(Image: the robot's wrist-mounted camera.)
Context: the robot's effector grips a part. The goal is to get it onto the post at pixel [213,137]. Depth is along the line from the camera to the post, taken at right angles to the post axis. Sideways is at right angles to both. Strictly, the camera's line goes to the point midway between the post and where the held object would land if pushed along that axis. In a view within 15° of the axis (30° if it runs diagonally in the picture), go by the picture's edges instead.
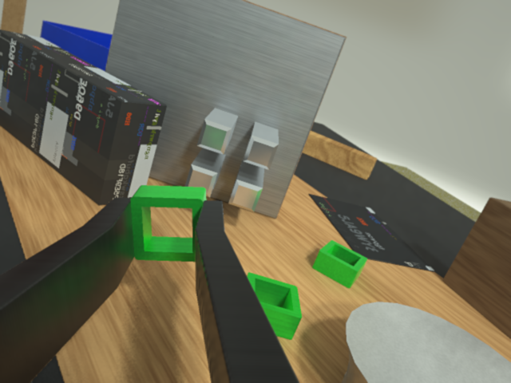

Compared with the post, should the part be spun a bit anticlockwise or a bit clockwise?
clockwise
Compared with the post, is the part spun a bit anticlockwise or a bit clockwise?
anticlockwise
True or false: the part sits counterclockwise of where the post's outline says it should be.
True.
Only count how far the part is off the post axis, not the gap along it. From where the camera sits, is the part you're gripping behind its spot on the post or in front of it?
Behind
